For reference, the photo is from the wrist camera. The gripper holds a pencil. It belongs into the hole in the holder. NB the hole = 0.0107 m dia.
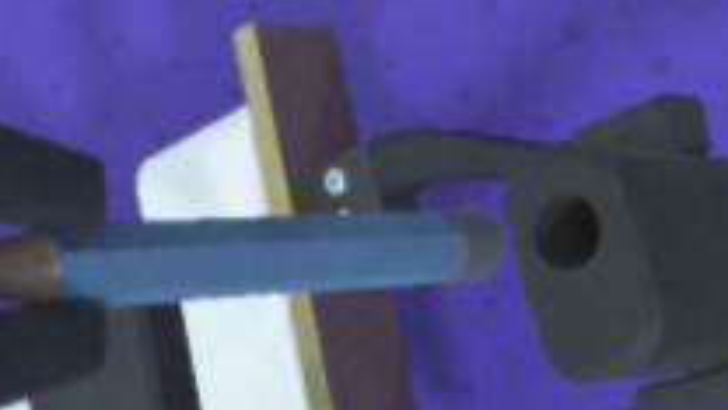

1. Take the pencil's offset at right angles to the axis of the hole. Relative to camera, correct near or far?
Near
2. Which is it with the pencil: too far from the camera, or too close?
Too far from the camera, 2 mm.
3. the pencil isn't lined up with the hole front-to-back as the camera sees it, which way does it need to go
forward, toward the camera
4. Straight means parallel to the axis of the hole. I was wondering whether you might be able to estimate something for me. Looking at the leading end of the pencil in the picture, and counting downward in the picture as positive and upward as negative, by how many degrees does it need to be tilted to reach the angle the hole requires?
+2°
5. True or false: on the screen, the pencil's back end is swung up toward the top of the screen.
False
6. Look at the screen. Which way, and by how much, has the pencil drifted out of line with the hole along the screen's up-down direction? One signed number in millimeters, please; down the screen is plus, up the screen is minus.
+2 mm
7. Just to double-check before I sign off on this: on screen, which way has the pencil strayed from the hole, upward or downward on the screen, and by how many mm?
Downward, 2 mm
